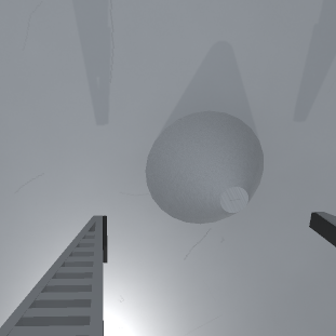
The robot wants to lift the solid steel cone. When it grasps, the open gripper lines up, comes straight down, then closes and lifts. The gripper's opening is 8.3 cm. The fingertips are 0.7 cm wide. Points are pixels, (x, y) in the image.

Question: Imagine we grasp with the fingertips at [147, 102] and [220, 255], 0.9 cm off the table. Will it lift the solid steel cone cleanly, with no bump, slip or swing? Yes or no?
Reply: No
